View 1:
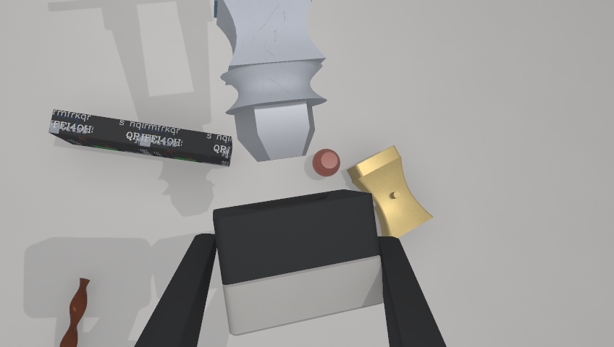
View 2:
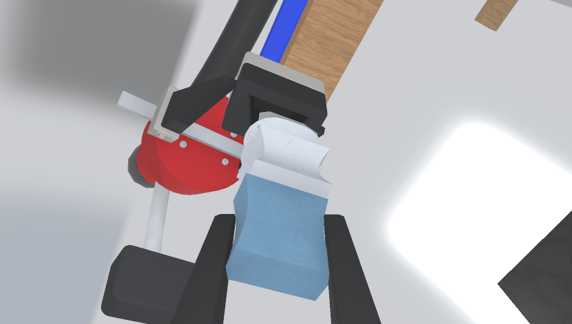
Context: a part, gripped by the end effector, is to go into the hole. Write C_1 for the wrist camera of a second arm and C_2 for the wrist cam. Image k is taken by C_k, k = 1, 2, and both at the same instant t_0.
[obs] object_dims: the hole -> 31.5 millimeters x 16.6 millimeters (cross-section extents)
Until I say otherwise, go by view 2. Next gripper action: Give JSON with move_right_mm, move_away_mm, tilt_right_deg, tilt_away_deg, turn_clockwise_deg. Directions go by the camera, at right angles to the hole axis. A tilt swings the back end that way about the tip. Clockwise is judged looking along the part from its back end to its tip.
{"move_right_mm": -4.8, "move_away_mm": 7.0, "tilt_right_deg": 0, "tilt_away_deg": 0, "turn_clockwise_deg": 1}
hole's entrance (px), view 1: (287, 202)
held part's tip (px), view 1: (284, 158)
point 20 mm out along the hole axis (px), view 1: (279, 140)
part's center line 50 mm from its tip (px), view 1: (263, 11)
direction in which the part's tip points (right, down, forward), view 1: [0.14, 0.99, 0.04]
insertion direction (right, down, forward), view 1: [0.14, 0.99, 0.04]
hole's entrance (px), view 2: (273, 120)
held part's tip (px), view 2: (283, 124)
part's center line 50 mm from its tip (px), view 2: (280, 197)
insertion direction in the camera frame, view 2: [0.01, -0.62, 0.78]
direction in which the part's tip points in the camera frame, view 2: [0.01, -0.62, 0.78]
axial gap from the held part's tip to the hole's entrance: 14.2 mm
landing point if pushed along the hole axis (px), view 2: (284, 109)
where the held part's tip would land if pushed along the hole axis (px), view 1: (289, 199)
